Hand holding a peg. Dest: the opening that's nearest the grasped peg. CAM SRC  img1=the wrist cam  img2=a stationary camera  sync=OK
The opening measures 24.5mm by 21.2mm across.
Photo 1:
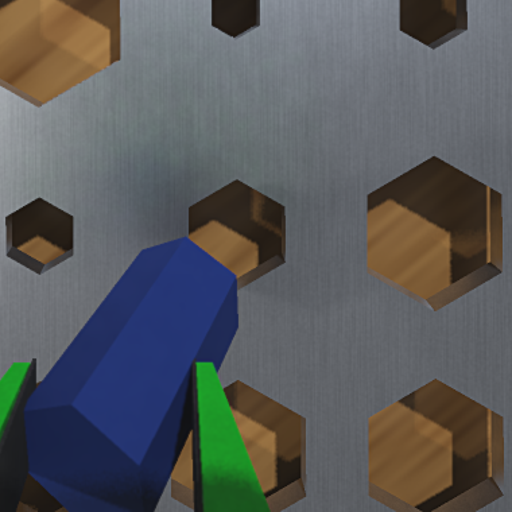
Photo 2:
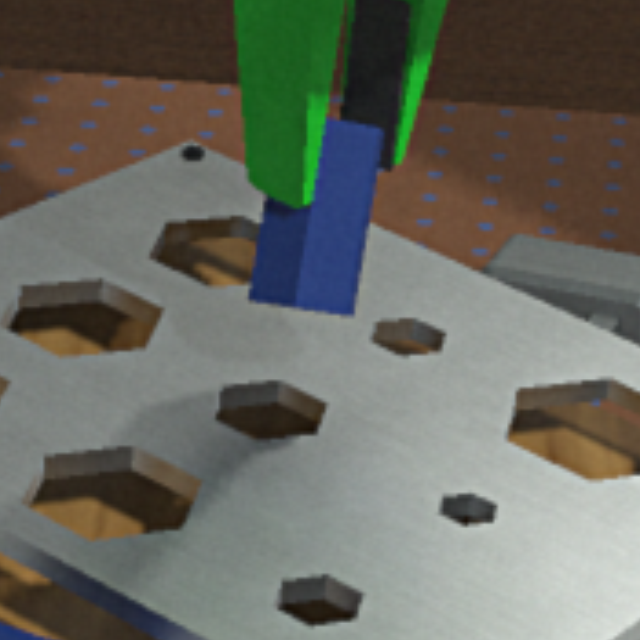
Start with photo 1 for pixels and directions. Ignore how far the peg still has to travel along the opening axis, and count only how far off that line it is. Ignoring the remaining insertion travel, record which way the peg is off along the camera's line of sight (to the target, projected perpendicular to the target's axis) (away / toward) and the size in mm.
Away, 1.7 mm
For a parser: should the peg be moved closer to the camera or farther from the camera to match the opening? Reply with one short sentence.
It should be moved closer to the camera.
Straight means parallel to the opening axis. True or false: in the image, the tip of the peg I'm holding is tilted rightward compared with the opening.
True
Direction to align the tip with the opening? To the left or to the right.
right
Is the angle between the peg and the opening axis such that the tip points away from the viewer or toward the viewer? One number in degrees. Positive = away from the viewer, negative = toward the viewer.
-13
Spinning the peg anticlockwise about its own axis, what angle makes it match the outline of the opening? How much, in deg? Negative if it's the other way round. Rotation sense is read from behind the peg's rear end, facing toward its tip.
0
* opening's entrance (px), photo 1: [237, 234]
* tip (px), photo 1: [189, 287]
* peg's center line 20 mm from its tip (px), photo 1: [139, 370]
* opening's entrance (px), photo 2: [268, 409]
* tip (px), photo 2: [301, 308]
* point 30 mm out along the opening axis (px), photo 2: [283, 274]
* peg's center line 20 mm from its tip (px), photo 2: [317, 208]
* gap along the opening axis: 17.2 mm
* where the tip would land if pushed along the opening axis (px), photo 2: [292, 384]
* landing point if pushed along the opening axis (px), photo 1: [187, 249]
